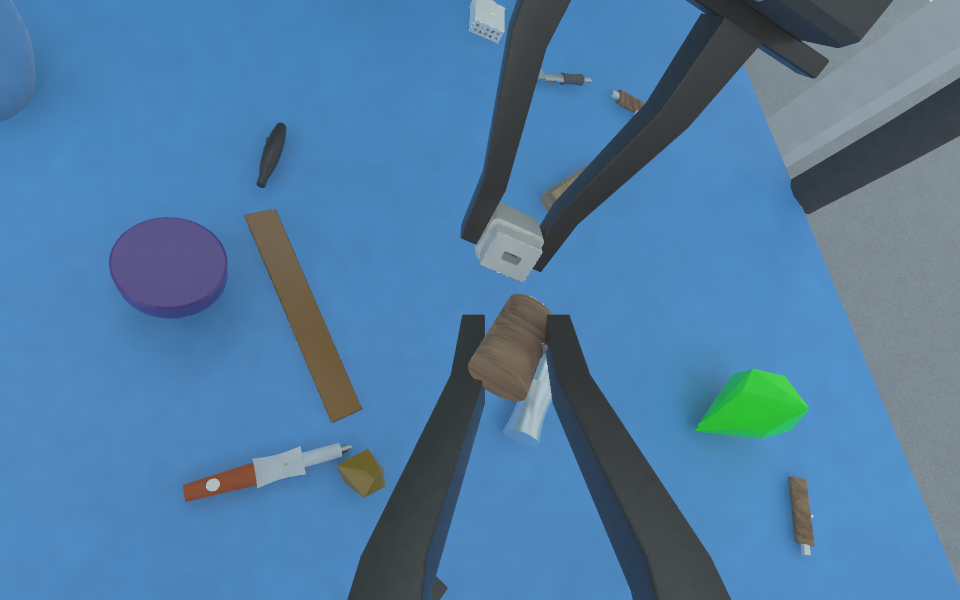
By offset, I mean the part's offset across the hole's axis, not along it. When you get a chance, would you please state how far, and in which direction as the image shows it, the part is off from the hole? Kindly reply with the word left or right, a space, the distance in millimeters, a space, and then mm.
right 5 mm
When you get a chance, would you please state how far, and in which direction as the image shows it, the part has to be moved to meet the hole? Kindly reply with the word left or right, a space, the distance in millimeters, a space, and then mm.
left 5 mm
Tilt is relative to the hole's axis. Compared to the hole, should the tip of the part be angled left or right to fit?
Left.
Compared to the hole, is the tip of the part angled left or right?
Right.
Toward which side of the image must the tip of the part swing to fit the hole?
Left
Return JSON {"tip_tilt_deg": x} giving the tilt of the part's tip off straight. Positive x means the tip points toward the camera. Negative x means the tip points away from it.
{"tip_tilt_deg": -14}
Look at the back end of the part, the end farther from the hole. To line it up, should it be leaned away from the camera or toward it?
Away
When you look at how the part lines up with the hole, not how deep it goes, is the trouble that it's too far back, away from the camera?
Yes
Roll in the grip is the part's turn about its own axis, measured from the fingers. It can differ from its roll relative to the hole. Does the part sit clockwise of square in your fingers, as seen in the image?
Yes
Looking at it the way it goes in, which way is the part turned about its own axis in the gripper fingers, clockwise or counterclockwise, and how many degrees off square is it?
28° clockwise
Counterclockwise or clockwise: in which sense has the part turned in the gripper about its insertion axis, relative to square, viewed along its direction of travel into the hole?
Clockwise
